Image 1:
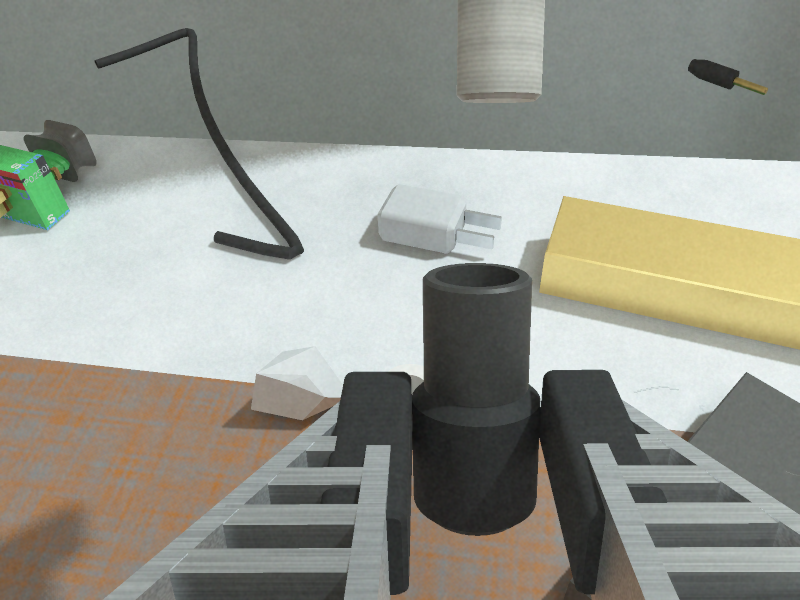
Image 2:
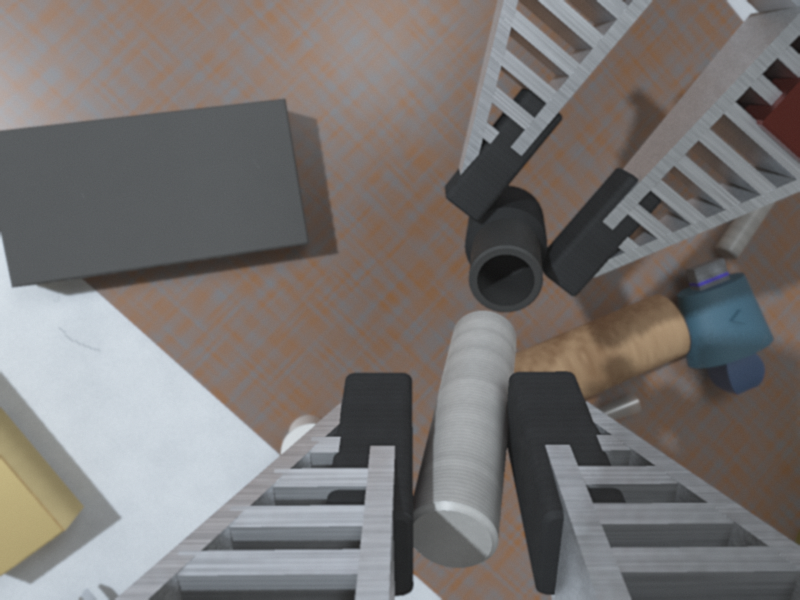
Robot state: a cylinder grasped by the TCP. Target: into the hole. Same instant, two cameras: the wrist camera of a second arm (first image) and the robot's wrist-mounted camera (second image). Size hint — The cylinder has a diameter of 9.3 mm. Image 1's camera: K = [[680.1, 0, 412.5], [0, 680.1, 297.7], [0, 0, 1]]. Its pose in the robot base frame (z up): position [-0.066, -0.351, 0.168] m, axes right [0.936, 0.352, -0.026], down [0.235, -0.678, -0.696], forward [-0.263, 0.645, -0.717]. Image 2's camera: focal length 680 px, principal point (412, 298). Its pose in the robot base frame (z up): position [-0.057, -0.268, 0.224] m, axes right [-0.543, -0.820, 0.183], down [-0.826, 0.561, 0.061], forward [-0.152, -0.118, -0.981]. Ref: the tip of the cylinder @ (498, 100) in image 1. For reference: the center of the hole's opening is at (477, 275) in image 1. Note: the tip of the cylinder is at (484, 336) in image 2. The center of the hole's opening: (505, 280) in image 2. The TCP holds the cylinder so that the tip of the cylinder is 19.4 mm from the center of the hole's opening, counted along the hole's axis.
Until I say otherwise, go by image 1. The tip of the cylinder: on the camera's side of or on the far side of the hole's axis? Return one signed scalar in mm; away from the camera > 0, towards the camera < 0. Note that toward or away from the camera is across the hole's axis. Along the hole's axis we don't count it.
2
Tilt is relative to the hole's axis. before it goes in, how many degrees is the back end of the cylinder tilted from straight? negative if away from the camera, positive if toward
-4°
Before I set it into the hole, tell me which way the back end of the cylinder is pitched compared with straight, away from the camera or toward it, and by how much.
Away from the camera by 4°
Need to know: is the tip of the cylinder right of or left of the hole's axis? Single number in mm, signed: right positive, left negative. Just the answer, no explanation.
2
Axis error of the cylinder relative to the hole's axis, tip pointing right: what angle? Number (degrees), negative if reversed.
0
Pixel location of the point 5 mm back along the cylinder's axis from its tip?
(499, 53)
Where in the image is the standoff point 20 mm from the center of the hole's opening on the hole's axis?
(479, 96)
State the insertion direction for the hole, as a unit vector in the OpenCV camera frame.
[0.02, 0.96, 0.29]
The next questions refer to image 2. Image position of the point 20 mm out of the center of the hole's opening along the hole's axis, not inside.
(505, 338)
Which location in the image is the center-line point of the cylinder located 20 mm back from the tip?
(470, 424)
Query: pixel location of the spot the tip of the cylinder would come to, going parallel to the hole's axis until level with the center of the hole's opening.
(488, 280)
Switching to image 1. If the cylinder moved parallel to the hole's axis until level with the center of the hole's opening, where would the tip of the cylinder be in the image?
(495, 271)
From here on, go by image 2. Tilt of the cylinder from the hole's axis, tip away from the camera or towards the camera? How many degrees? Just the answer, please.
3 degrees towards
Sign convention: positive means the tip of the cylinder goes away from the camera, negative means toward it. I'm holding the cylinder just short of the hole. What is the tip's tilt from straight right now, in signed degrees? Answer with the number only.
-3
